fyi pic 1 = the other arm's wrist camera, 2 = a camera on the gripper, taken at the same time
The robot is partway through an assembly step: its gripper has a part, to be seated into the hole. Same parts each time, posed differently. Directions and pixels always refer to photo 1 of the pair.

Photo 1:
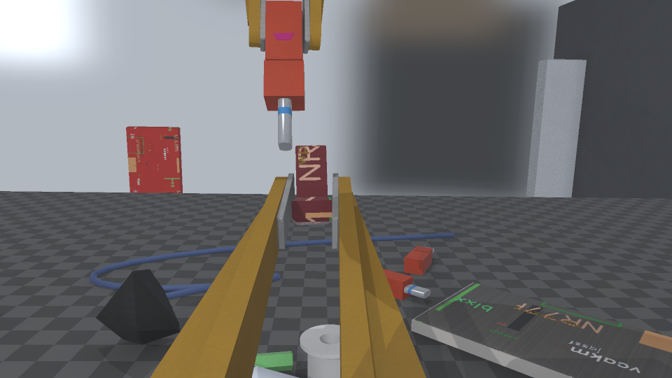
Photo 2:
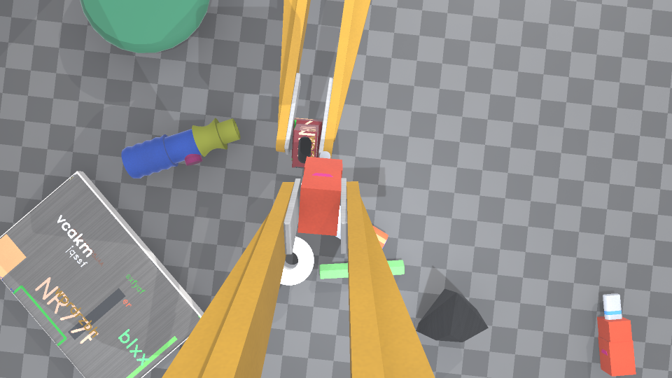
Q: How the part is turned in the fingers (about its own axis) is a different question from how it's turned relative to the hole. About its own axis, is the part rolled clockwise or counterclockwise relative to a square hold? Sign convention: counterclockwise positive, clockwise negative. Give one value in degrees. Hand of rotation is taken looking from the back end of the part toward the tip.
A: -6

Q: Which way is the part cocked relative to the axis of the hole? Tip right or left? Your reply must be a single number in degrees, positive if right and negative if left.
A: -1

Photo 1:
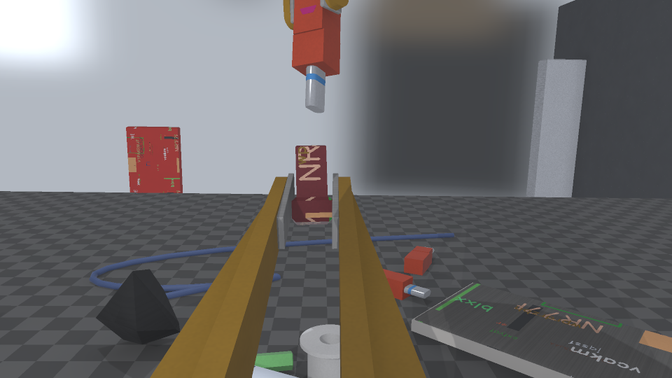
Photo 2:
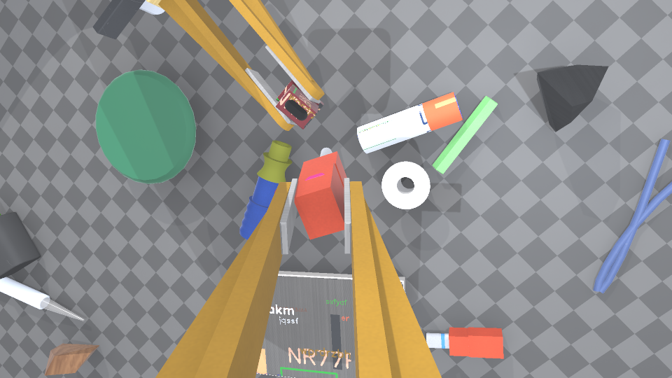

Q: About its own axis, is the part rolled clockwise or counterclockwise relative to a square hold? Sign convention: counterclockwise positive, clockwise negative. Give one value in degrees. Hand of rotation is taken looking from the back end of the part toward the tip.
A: 19

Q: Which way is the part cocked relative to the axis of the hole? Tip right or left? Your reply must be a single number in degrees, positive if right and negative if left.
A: -3

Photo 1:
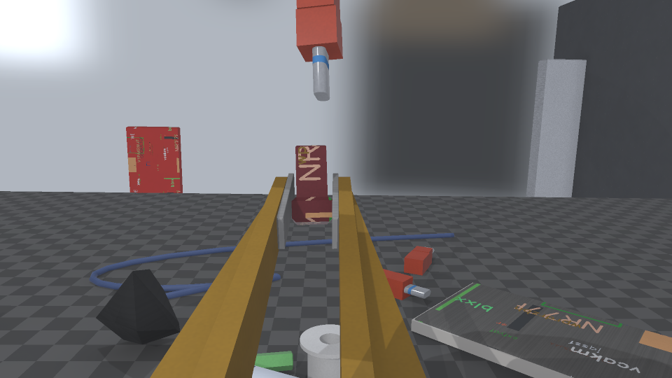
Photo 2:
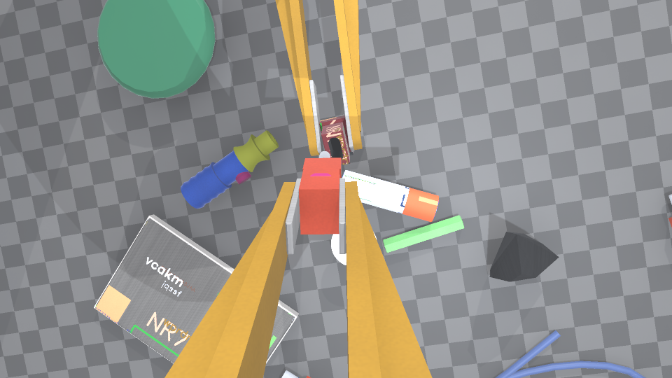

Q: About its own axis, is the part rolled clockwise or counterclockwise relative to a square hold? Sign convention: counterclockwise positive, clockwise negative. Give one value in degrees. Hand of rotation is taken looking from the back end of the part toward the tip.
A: 0

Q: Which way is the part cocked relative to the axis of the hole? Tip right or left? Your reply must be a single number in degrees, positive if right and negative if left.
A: 0

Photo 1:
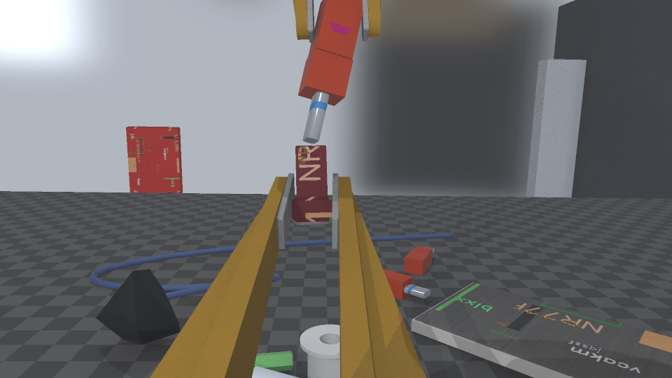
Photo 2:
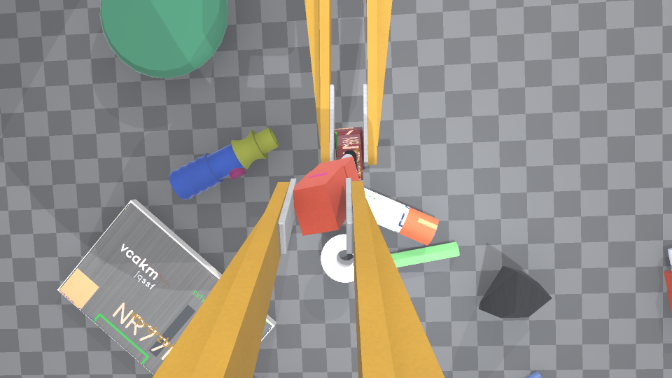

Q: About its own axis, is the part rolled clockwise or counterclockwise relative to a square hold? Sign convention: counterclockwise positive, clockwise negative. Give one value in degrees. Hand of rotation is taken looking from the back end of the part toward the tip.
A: 16

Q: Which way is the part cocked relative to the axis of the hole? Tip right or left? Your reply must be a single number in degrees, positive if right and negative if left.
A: -14

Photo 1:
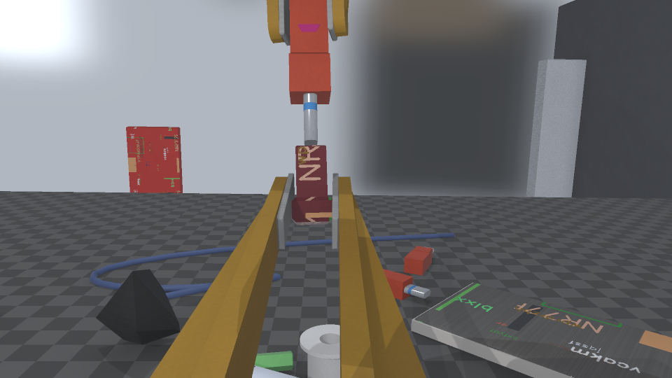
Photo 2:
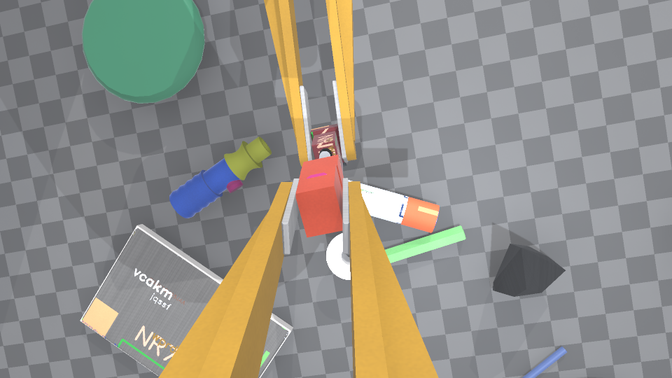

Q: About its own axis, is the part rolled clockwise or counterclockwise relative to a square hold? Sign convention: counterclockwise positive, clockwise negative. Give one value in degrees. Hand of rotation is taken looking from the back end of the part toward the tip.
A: 12

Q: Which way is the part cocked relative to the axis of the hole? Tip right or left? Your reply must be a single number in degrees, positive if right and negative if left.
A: 0

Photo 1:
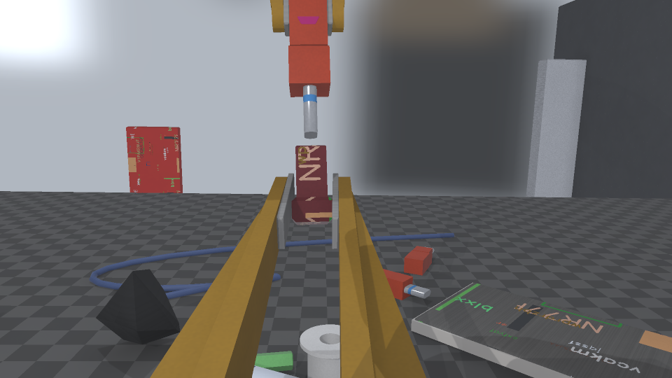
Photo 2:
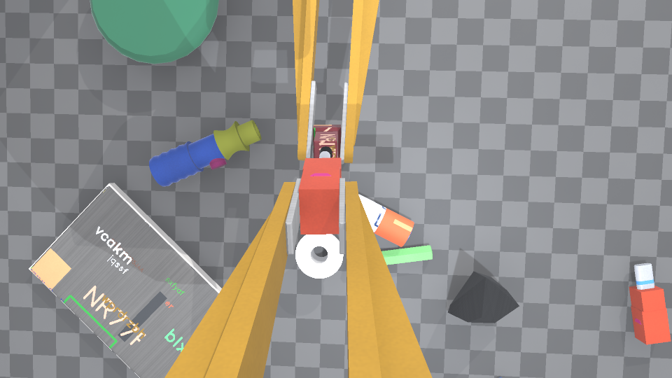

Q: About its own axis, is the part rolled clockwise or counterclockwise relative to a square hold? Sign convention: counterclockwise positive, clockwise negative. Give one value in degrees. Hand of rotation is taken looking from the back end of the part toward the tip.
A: 0

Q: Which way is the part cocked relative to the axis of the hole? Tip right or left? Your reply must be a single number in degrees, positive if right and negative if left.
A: 0
